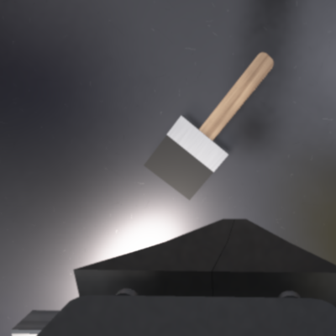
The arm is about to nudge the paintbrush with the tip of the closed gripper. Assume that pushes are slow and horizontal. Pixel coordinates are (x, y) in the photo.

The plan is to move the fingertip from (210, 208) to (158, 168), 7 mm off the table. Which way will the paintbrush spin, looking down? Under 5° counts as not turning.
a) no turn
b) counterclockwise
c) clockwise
c
